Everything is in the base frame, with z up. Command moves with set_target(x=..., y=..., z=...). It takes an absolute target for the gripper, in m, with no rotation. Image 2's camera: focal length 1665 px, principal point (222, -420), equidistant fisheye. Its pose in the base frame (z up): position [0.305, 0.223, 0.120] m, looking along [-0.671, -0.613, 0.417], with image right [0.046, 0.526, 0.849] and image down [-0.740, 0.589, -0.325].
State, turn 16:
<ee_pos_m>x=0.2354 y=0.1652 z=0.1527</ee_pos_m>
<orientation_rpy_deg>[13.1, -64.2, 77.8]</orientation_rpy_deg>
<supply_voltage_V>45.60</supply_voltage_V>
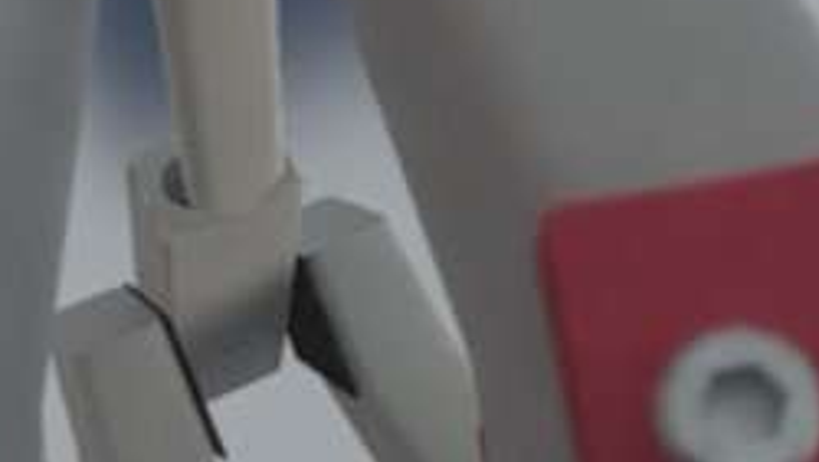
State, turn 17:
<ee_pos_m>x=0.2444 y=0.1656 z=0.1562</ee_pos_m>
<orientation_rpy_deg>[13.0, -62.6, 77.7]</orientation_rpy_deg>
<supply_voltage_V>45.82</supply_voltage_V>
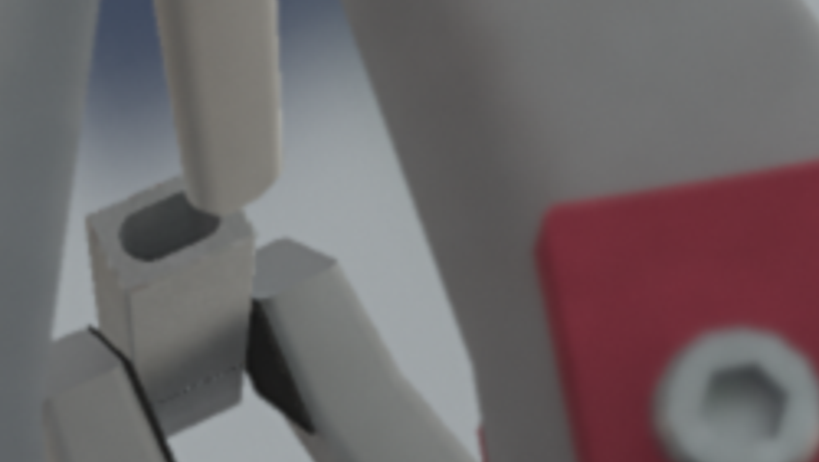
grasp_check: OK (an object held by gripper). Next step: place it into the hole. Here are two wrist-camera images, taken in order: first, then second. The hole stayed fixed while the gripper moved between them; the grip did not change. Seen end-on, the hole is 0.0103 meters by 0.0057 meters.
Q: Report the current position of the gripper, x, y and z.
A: x=0.2444 y=0.1656 z=0.1562
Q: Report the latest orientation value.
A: [13.0, -62.6, 77.7]
